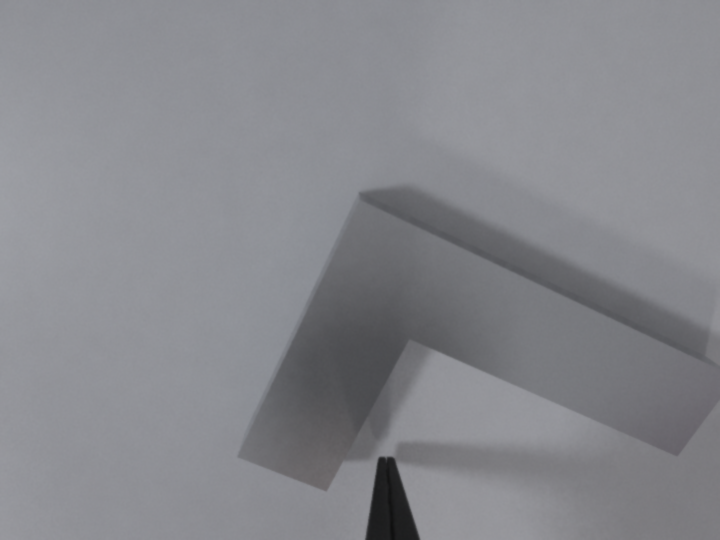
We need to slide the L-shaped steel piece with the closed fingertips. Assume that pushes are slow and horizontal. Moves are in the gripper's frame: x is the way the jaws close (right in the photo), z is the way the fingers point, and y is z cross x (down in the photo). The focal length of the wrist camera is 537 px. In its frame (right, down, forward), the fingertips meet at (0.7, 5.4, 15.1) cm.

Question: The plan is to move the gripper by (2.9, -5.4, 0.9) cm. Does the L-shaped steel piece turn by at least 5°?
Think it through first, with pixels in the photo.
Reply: The push goes from (385, 463) to (504, 276).
In the photo, it goes mostly up.
The center of mass is at (458, 347).
The push's line passes through the center of mass.
Pushing up, through the center of mass, slides it with almost no turn.
Answer: No.

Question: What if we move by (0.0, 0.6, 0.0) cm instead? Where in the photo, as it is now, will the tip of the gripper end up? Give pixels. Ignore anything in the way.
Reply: (385, 480)
